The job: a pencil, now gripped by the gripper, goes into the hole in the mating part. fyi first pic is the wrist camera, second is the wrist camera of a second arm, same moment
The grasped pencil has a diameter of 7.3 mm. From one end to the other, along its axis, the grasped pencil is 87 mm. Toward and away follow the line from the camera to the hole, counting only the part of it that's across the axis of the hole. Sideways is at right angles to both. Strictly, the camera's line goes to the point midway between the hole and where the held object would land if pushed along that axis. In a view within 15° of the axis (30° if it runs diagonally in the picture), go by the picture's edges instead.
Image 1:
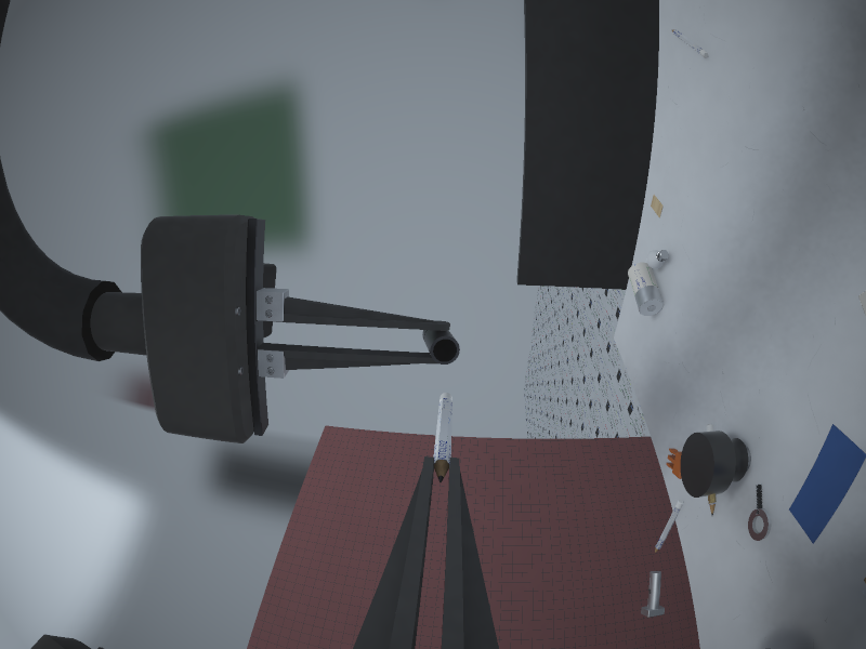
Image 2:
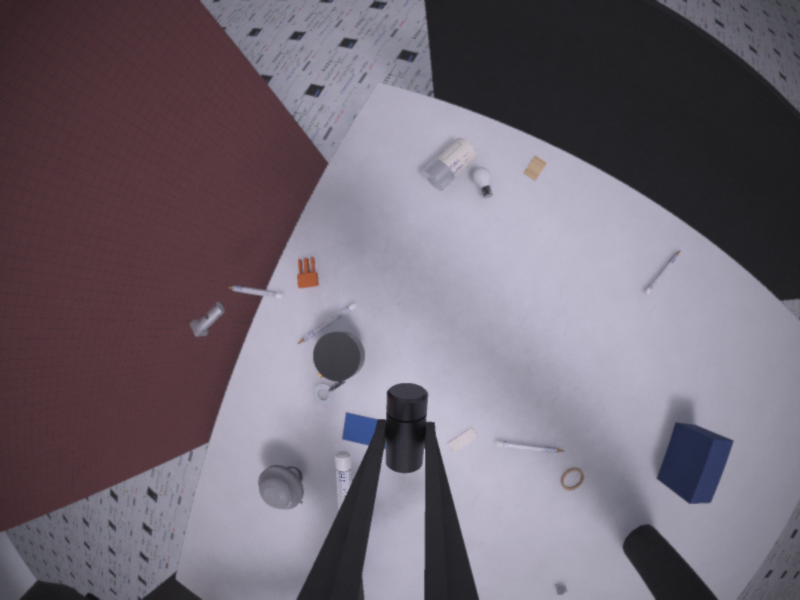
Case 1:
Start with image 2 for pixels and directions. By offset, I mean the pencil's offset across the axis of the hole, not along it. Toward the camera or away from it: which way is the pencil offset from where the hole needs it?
Away
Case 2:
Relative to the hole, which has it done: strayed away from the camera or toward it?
away
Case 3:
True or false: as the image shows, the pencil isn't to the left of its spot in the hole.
False
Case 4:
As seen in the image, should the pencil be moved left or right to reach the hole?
Right
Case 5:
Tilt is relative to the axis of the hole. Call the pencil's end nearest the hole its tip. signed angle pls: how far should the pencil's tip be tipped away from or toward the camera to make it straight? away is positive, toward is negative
-12°
